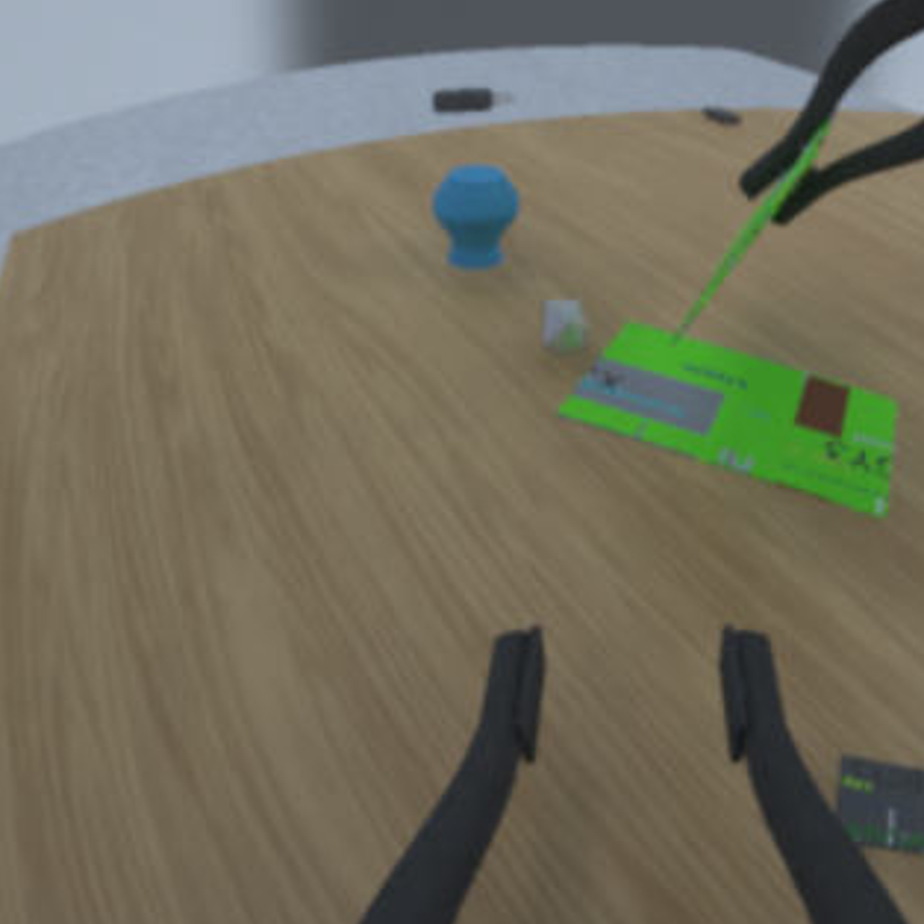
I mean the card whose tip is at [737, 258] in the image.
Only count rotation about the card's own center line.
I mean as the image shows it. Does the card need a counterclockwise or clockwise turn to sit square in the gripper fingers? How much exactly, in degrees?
clockwise, 12°
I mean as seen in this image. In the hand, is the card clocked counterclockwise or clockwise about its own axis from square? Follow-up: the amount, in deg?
counterclockwise, 12°
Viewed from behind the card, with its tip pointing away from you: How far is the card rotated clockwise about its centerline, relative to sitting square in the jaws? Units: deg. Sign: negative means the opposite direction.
12
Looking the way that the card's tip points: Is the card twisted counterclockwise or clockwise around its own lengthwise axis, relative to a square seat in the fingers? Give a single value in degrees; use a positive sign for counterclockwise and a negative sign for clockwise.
-12
